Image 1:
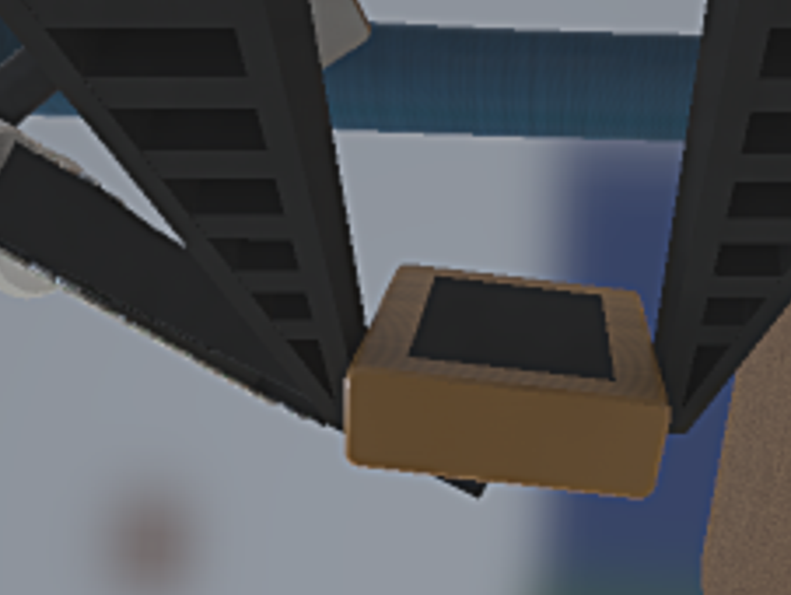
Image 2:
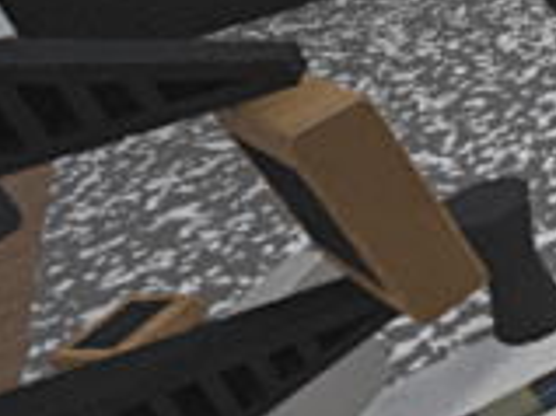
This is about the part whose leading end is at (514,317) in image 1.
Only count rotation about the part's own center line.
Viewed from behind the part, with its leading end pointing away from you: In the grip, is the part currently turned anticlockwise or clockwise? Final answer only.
Clockwise

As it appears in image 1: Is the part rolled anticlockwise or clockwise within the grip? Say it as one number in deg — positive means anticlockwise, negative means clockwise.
-6

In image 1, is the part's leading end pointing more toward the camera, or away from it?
Away

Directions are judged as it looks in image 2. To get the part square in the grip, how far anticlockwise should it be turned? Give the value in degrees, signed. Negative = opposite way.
-6

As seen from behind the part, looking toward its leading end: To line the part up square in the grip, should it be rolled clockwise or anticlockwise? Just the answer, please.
Anticlockwise
